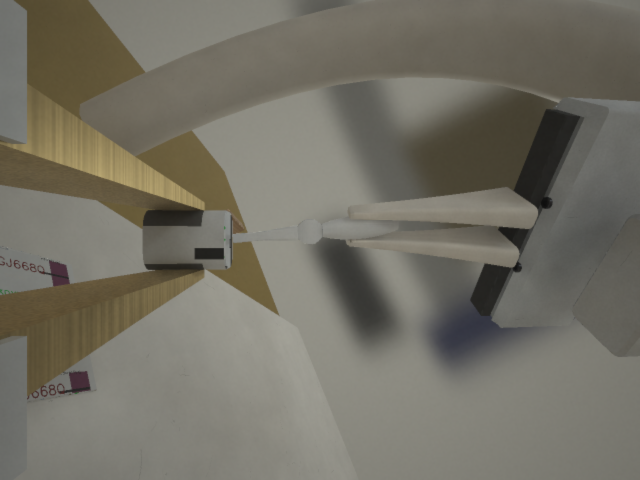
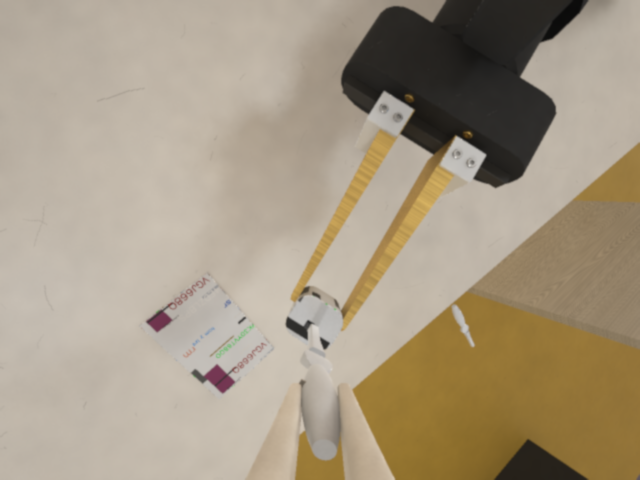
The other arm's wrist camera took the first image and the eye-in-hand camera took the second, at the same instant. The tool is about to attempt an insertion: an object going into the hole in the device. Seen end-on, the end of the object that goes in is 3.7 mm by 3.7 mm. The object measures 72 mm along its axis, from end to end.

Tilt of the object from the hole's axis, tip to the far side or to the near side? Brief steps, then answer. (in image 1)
Tip at (233, 238)
50 mm back along its center line: (348, 228)
If it were straight, that would be at (350, 238)
The difference has a component of 1.0 px to the far side
At about 0.48 px/mm, that's 1.0 / 0.48 = 2.1 mm
Its back end leans asin(2.1 / 50) = 2° that way, so its tip points to the near side
So: near side

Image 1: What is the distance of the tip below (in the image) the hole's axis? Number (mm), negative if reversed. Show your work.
Tip at (233, 238), hole at (230, 243)
Gap along the axis ≈ 1.3 mm
Pushed straight in, it lands at (230, 238)
Its miss has a component of 4.9 px toward the top of the picture
Scale that way ≈ 2.39 px/mm
Offset = 4.9 / 2.39 = 2.1 mm
So: -2.1

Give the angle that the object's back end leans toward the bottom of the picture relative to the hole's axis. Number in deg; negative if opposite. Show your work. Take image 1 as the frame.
Tip at (233, 238)
50 mm back along its center line: (348, 228)
If it were straight, that would be at (350, 238)
The difference has a component of 10.6 px toward the top of the picture
At about 2.27 px/mm, that's 10.6 / 2.27 = 4.7 mm
Its back end leans asin(4.7 / 50) = 5° that way, so its tip points toward the bottom of the picture
So: -5
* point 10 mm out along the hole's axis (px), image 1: (254, 243)
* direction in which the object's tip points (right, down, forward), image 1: [-0.98, 0.09, -0.16]
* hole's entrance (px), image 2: (309, 325)
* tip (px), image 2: (313, 328)
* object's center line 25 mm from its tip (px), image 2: (315, 353)
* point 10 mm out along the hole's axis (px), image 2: (308, 331)
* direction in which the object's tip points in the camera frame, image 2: [-0.06, -0.09, 0.99]
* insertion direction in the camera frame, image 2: [0.00, 0.00, 1.00]
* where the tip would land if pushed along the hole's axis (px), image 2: (313, 328)
